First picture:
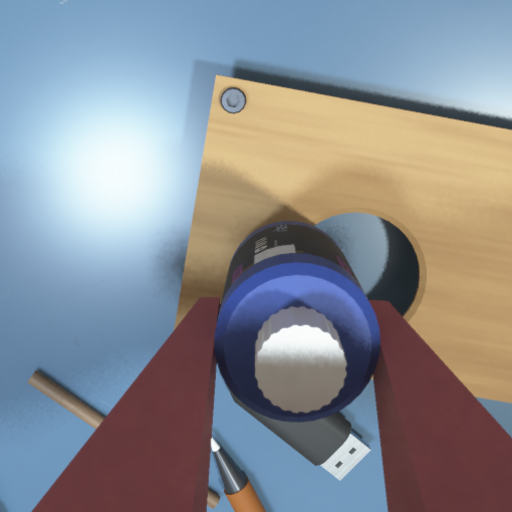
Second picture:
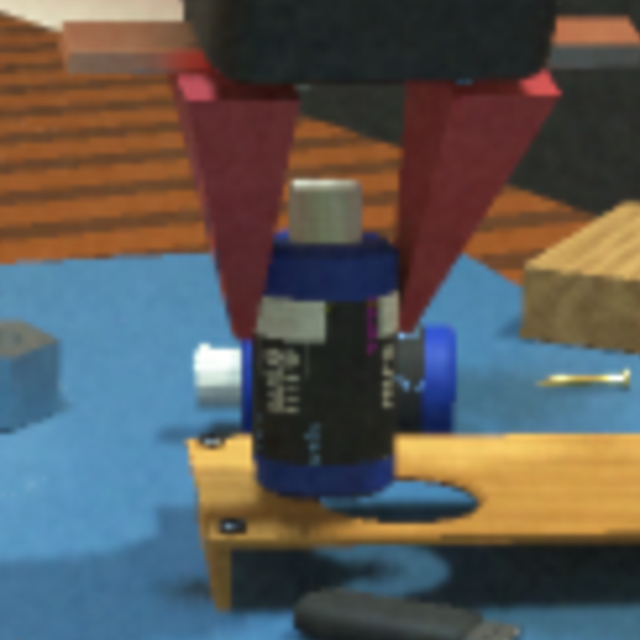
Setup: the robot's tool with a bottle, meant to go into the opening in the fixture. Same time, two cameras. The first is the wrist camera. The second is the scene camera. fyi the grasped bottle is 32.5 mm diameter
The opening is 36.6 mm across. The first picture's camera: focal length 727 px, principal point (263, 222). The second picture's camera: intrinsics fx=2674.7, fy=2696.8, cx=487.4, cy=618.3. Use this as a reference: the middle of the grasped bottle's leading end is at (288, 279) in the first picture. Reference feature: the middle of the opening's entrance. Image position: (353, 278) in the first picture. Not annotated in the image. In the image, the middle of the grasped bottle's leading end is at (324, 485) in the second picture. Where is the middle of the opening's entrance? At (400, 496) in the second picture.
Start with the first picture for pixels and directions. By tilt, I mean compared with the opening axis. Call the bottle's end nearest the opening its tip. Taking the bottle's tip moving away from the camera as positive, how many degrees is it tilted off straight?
4°
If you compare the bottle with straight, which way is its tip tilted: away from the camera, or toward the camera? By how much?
Away from the camera, 4 degrees
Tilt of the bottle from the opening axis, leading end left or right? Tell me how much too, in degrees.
Left, 1°
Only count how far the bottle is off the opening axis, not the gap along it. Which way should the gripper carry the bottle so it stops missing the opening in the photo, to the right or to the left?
It should carry it to the right.
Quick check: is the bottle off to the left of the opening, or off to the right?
It's off to the left.
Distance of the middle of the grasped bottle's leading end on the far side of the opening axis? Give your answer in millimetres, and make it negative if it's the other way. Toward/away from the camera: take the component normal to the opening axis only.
-5.3
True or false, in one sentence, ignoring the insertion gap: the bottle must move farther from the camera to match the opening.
True, it must move farther from the camera.
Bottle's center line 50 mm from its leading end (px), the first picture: (296, 337)
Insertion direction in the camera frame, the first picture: [0.00, -0.23, 0.97]
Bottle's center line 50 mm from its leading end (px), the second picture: (324, 264)
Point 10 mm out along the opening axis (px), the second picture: (401, 454)
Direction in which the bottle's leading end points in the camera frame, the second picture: [-0.02, 0.96, 0.28]
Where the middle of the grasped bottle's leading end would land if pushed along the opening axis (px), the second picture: (324, 500)
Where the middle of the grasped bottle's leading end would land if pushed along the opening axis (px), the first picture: (287, 275)
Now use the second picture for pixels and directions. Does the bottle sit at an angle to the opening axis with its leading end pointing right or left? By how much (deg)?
Right, 1°
